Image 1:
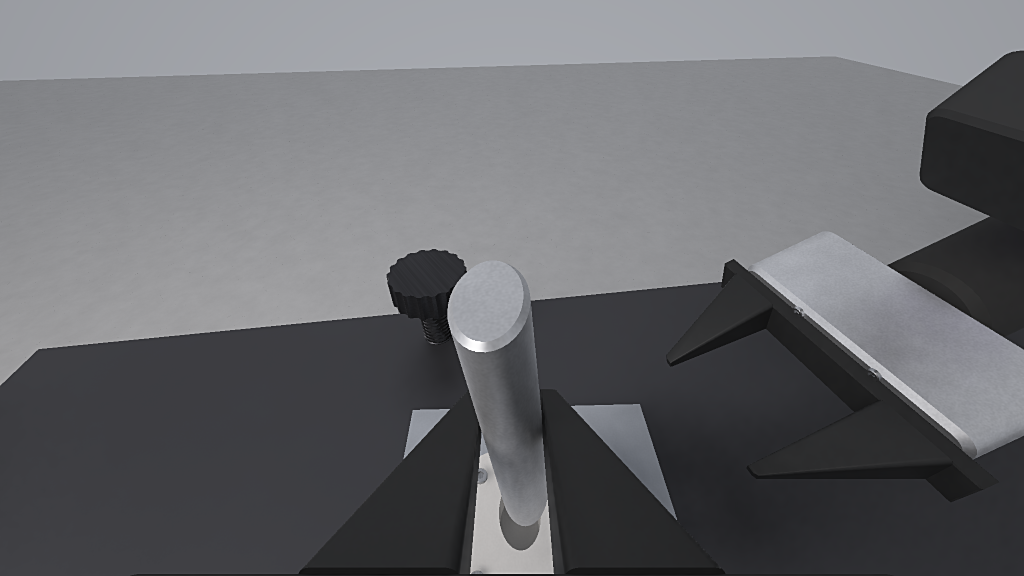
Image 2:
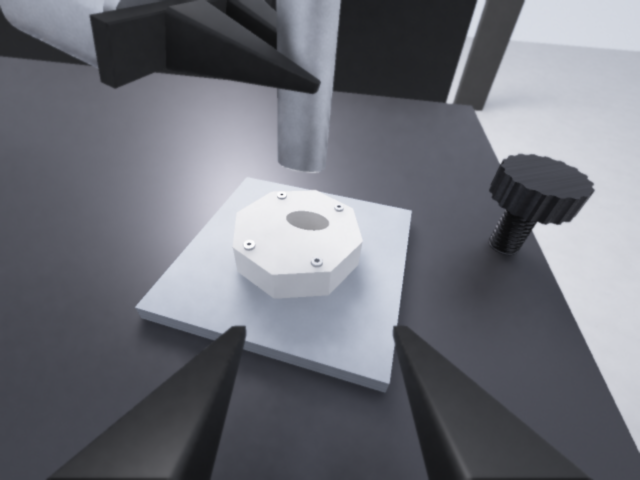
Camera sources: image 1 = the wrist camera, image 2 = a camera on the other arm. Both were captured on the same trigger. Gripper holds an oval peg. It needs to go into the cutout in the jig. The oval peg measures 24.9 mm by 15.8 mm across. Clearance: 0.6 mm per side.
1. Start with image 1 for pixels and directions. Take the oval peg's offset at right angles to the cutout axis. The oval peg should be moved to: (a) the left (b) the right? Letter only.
a

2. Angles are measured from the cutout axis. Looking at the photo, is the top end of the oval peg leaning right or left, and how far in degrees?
Left, 5.9°

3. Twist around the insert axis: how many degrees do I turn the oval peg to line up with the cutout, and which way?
1.7°, counterclockwise

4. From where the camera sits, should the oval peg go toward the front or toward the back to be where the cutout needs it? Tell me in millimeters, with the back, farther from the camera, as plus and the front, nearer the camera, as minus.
+3.5 mm

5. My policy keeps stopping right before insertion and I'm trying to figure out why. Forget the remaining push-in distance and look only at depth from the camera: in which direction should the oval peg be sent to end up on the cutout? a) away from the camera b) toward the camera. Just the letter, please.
a
